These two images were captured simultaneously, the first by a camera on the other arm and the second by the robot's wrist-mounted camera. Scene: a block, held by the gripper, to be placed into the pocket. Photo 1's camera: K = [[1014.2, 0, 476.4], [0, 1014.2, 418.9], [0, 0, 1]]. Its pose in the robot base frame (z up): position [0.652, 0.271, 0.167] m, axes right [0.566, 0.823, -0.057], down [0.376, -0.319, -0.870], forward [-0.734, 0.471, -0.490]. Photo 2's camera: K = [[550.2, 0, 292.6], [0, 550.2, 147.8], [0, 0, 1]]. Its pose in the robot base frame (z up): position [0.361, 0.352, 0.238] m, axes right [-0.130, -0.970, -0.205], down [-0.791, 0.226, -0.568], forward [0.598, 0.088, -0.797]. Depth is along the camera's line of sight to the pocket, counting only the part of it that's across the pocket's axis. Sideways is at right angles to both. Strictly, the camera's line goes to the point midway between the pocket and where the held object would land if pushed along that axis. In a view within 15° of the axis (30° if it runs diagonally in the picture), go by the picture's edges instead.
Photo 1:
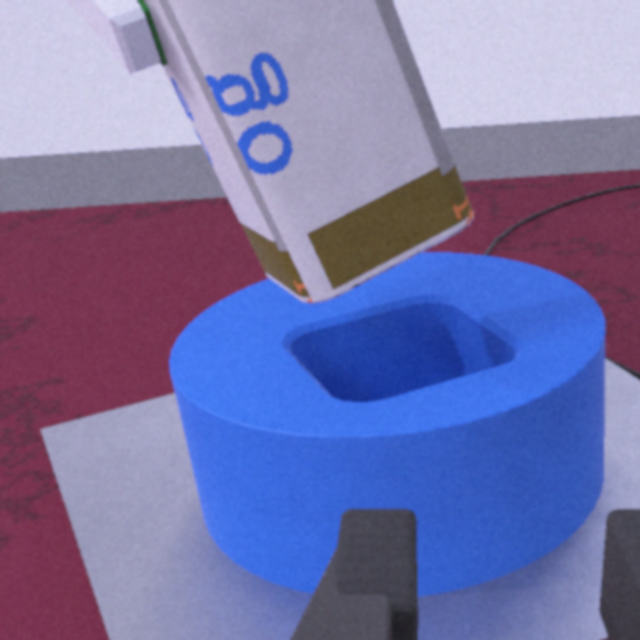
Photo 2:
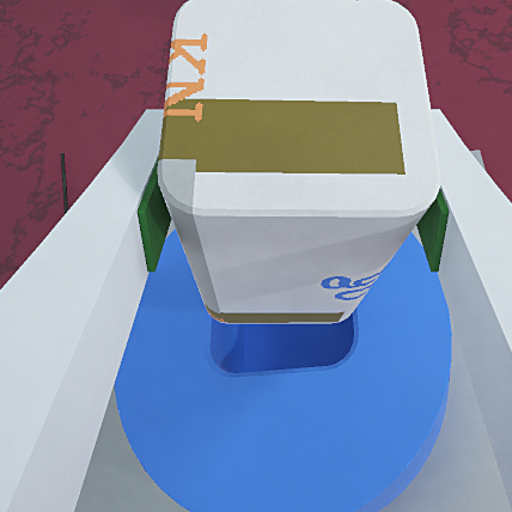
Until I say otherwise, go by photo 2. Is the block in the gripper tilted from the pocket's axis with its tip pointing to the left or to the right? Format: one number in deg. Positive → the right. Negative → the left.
-10
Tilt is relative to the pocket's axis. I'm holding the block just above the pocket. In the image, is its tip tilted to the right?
No
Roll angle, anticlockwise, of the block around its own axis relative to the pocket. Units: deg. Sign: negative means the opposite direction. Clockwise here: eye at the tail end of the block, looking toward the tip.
-1
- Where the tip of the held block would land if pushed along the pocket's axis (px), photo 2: [298, 283]
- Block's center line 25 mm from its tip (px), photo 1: [325, 152]
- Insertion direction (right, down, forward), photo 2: [0.21, 0.57, 0.80]
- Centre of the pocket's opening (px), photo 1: [399, 342]
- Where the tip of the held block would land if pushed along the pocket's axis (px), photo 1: [379, 354]
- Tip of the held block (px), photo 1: [367, 248]
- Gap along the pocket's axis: 28.8 mm
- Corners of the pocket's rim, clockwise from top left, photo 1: [278, 333], [442, 291], [530, 353], [346, 406]
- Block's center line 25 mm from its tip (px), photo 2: [283, 220]
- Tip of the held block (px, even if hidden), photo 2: [280, 248]
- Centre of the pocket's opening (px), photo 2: [279, 294]
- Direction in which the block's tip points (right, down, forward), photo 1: [0.34, 0.82, 0.46]
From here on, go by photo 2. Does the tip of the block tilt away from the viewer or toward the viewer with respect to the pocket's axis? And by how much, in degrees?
14 degrees away
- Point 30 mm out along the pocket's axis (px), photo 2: [257, 259]
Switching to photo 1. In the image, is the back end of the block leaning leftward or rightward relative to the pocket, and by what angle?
Leftward, 17°
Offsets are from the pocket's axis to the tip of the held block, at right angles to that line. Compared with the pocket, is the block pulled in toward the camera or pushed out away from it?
Pulled in
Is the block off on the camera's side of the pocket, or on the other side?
the camera's side
